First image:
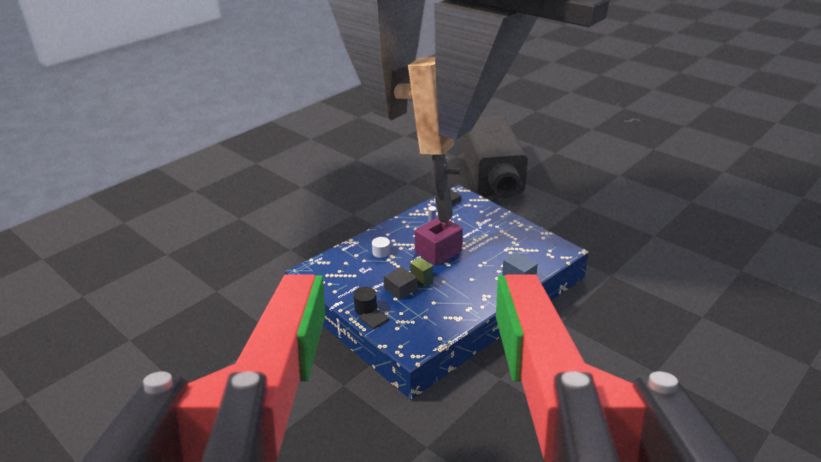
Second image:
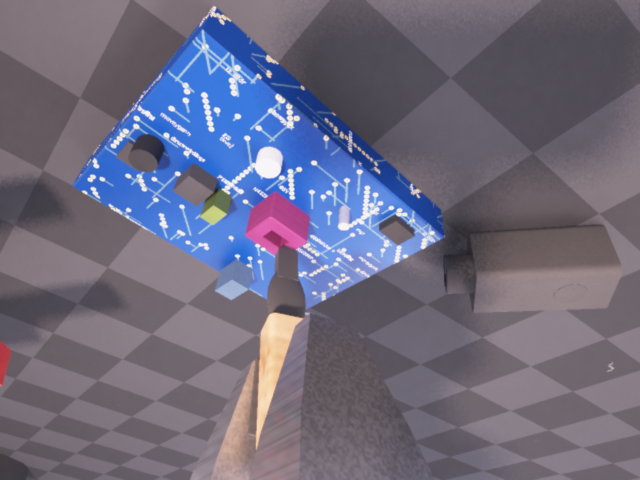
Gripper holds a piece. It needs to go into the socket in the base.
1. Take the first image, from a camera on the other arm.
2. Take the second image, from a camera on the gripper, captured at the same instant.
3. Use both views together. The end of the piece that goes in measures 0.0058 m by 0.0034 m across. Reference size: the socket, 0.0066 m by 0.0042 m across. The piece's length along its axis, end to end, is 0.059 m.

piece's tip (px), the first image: (446, 220)
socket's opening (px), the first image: (438, 228)
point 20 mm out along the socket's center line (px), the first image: (439, 181)
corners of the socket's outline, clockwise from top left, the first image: (428, 229), (441, 222), (449, 227), (436, 234)
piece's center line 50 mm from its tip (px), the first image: (429, 88)
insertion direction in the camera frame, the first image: [0.02, 0.82, 0.57]
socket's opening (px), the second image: (275, 239)
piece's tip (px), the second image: (286, 250)
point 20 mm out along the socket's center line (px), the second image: (265, 296)
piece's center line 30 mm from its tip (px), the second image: (286, 333)
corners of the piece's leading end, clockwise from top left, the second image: (280, 246), (294, 249), (291, 255), (277, 252)
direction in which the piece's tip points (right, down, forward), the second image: [-0.05, -0.66, 0.75]
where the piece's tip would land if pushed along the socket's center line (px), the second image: (286, 246)
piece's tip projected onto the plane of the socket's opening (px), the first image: (446, 223)

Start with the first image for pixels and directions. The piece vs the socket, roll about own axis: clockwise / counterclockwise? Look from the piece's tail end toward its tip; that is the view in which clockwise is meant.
counterclockwise

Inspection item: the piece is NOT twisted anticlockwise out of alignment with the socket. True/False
False

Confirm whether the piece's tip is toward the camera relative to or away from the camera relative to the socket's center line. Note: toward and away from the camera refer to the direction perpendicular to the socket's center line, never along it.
away

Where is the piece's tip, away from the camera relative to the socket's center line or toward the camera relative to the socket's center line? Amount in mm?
away, 3.0 mm

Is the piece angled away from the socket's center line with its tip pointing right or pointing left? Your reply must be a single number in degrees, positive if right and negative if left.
+7

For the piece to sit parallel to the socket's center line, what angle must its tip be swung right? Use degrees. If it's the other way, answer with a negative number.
-7

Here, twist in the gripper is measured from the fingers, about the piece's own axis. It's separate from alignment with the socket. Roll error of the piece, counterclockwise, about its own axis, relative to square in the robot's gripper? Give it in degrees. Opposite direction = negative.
+9

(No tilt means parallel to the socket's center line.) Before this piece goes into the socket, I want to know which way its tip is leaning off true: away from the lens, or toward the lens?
Toward the lens
